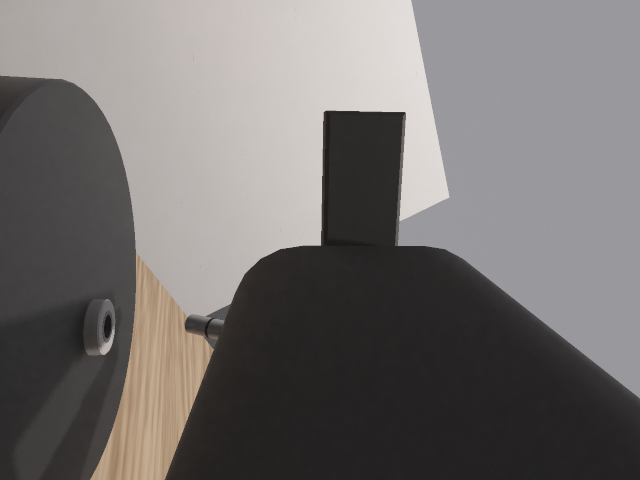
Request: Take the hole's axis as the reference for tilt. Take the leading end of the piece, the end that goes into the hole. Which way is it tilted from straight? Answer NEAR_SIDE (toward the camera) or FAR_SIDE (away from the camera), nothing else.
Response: FAR_SIDE
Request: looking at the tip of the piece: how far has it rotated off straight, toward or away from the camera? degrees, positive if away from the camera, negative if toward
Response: +31°
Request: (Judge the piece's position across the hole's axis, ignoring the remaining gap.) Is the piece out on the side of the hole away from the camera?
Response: Yes
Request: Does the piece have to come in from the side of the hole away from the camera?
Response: Yes
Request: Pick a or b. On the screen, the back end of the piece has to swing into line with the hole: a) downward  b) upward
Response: b
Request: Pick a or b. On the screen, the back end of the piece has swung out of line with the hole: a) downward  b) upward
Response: a
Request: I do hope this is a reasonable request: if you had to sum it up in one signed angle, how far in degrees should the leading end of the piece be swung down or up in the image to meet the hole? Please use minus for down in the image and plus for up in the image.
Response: -13°
